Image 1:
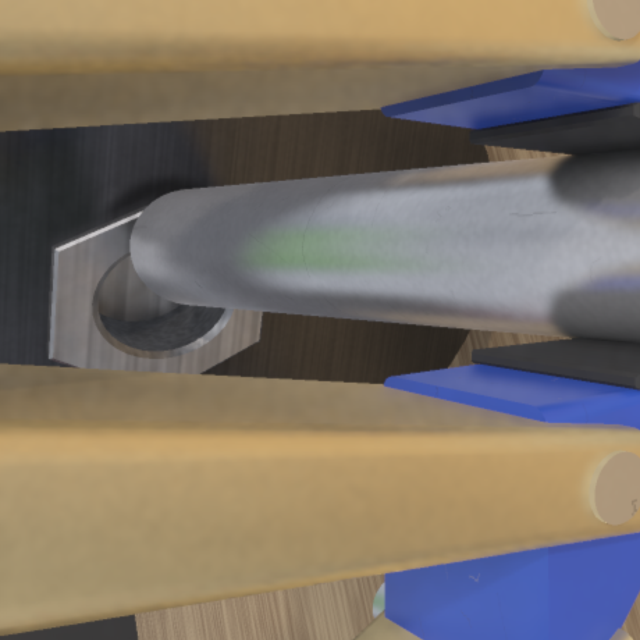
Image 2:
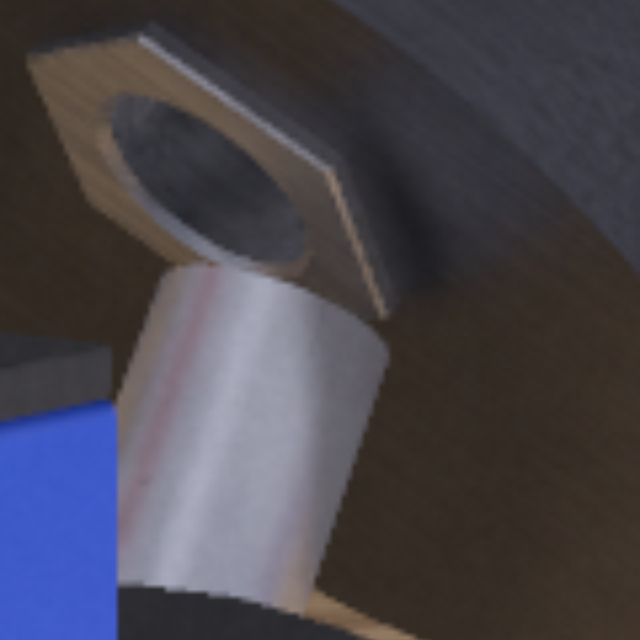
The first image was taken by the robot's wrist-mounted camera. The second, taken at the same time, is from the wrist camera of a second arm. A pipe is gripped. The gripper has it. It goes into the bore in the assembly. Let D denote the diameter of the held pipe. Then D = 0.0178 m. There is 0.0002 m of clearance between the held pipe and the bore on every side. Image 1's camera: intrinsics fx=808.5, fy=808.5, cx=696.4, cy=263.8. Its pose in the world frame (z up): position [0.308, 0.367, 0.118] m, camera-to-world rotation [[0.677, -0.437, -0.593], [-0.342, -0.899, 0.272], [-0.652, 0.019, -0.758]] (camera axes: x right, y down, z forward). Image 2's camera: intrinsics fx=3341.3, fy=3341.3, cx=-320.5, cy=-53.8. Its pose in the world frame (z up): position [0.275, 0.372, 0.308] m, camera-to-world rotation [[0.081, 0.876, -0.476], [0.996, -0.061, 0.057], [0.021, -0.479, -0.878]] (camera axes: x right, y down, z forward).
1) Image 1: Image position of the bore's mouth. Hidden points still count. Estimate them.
(168, 300)

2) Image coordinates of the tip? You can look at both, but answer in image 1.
(196, 247)

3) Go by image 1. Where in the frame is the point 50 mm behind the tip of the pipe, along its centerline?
(393, 246)

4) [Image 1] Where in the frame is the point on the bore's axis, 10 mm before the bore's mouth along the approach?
(190, 322)

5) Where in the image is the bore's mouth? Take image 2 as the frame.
(200, 188)

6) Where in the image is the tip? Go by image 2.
(273, 319)

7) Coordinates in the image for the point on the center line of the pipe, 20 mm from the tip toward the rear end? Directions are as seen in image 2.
(188, 563)

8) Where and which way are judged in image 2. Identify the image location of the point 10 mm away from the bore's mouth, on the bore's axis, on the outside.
(124, 281)

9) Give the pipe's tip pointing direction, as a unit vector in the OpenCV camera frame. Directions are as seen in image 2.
[0.37, -0.86, 0.36]

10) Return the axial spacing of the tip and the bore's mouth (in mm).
4.6 mm

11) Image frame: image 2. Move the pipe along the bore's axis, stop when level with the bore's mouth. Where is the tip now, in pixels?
(307, 277)

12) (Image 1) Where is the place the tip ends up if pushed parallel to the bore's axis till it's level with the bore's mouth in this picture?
(186, 238)

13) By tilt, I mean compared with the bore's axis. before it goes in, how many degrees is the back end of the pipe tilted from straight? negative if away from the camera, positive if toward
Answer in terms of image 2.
-4°

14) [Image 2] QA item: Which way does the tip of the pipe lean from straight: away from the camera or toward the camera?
The tip leans 4° toward the camera.

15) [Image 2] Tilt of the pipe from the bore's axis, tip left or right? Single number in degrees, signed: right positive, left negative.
-18

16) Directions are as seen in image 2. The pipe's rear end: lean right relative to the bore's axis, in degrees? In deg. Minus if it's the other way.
18

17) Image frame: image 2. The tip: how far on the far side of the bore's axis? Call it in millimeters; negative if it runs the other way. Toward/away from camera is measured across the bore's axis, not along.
0.4
